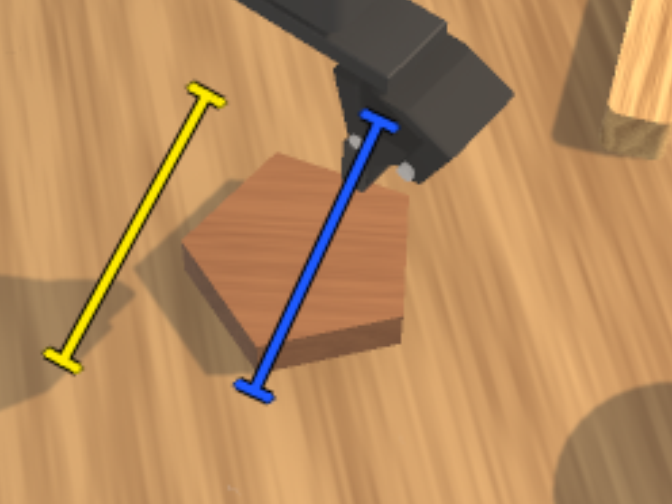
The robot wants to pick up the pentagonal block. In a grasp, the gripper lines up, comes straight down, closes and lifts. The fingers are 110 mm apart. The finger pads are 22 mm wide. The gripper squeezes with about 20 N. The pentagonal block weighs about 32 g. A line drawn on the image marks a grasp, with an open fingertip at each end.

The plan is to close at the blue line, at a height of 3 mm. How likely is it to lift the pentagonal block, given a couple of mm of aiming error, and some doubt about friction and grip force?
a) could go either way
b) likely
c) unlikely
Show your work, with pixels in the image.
Open fingertips: [254, 391] and [379, 120]
Way in: clear.
The fingers overlap it by 13 mm from their tips.
Width at the pads: 68 mm
Once gripped, the pads press on it head-on.
Weight: about 32 g
Center of mass: [305, 262], 3 mm horizontally from the middle of where it's gripped
The pads can hold that.
Answer: b
